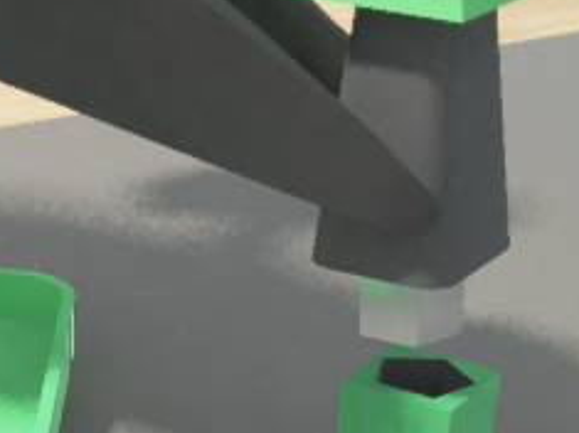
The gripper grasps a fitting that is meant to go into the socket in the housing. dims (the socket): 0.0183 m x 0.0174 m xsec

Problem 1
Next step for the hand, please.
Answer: Swing the fitting's back end 3 deg to the right, pivoting on its tip. Shift the fitting 0.36 cm to the right and 0.14 cm nearer to the camera. Then push it straight in.
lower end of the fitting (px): [407, 328]
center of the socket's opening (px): [422, 375]
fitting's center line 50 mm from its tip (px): [424, 45]
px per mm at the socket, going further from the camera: 2.2
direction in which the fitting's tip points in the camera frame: [-0.05, 0.91, 0.42]
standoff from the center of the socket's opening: 0.80 cm
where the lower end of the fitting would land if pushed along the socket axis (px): [402, 370]
